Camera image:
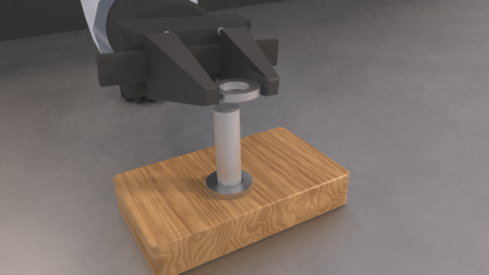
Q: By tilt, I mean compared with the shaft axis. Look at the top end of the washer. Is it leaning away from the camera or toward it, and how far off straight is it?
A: Away from the camera, 4 degrees
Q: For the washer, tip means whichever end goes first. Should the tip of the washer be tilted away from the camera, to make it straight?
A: Yes
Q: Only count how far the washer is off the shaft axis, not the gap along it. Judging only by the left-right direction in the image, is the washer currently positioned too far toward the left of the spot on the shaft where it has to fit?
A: No
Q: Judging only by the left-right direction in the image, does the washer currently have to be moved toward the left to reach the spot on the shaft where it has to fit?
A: Yes
